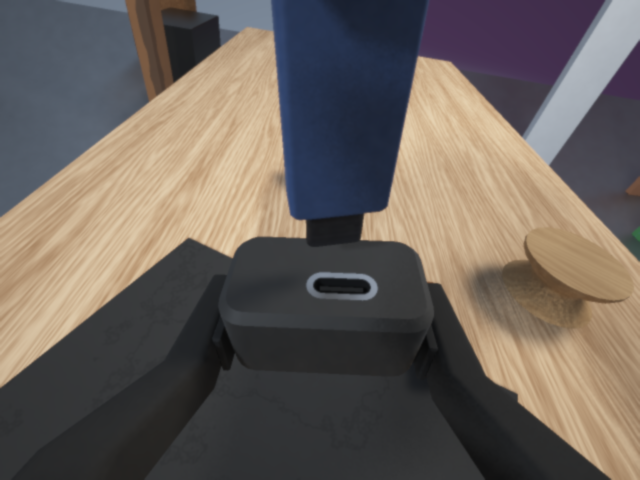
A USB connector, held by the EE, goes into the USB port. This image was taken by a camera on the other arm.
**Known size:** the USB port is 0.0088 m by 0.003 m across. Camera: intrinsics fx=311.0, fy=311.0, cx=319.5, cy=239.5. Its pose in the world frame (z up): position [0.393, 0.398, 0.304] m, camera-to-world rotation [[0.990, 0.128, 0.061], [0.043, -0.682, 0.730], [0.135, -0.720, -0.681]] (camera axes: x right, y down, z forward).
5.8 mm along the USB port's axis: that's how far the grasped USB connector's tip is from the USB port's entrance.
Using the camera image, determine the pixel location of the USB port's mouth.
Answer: (341, 286)
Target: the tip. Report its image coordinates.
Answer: (333, 240)
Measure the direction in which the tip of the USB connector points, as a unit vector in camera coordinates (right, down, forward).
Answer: [-0.01, 0.72, 0.69]
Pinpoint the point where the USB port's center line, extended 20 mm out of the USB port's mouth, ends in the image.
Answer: (352, 171)
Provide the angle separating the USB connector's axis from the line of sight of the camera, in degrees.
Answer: 46°
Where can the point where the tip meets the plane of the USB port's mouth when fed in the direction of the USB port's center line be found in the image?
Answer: (332, 265)
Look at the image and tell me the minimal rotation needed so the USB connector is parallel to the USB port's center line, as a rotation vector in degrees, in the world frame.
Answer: [0, 0, 0]
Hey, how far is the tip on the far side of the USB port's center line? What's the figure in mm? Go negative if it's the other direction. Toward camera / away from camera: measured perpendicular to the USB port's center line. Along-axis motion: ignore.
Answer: +4.0
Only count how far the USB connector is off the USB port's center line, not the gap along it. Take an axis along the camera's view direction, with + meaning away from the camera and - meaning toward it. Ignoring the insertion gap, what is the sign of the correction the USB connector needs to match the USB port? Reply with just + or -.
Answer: -
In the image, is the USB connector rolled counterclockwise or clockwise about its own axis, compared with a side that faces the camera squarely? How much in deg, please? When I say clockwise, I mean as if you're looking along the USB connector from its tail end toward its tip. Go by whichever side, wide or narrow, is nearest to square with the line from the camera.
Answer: Counterclockwise, 14°
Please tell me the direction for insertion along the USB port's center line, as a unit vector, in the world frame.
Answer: [0.13, 0.01, -0.99]
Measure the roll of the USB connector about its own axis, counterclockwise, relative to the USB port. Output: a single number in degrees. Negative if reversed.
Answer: +13
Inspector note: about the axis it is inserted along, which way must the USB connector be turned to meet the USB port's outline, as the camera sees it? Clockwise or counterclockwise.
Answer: clockwise
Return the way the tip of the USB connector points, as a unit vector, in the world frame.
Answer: [0.13, 0.01, -0.99]
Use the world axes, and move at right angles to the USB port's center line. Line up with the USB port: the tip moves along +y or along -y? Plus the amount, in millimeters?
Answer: -y, 4.0 mm
